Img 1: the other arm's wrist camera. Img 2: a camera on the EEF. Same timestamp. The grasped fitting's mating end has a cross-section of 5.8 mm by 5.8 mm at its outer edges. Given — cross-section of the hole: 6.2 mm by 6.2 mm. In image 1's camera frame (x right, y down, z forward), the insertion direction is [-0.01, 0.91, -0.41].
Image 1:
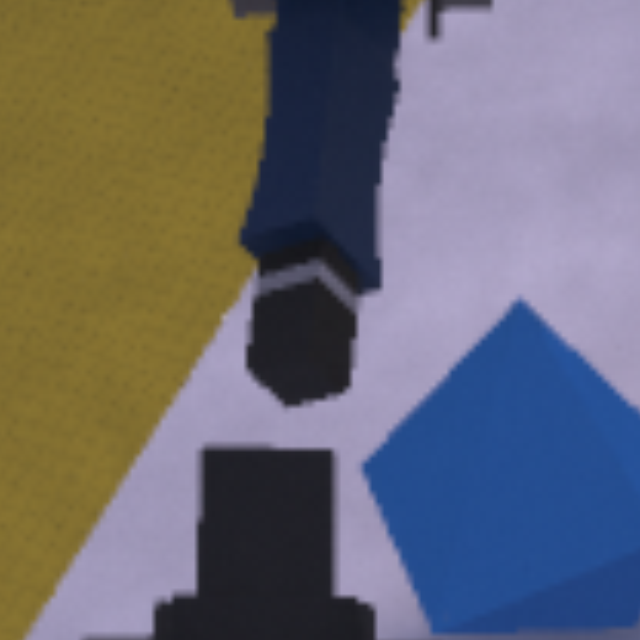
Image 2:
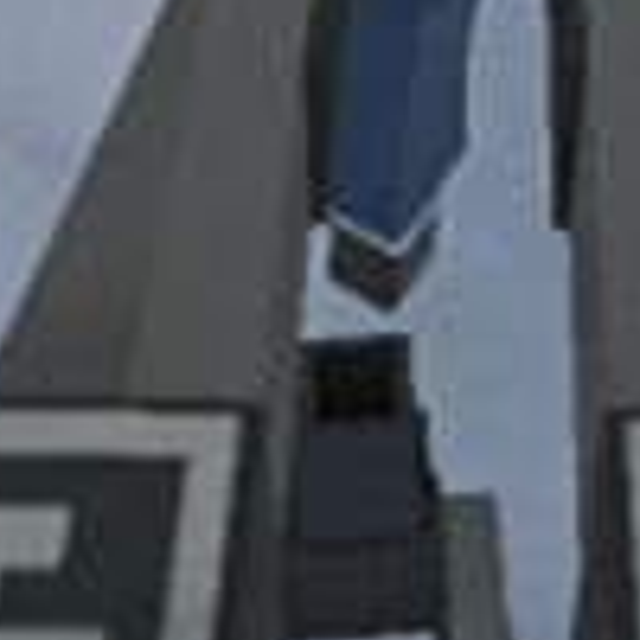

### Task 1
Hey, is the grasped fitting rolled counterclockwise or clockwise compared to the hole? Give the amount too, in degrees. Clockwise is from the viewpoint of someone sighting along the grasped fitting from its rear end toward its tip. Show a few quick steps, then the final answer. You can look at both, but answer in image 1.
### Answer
Across its tip, its midline runs from (270, 392) to (324, 378)
Matched to the hole, that would run from (264, 382) to (329, 388)
So it's rolled about 34° clockwise
Answer: 34° clockwise

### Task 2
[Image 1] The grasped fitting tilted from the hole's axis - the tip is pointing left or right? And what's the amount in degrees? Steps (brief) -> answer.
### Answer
Tip at (297, 385)
30 mm back along its center line: (332, 76)
If it were straight, that would be at (301, 74)
The difference has a component of 30.5 px right
At about 12.04 px/mm, that's 30.5 / 12.04 = 2.5 mm
Its rear end leans asin(2.5 / 30) = 5° that way, so its tip points left
Answer: 5° left
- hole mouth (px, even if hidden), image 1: (267, 476)
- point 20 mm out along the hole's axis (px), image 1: (273, 245)
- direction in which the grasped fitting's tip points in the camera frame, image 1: [-0.10, 0.91, -0.41]
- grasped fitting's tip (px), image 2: (378, 277)
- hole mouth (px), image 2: (353, 384)
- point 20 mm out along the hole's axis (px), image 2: (350, 204)
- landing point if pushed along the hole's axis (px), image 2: (379, 354)
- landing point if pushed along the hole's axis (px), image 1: (295, 492)
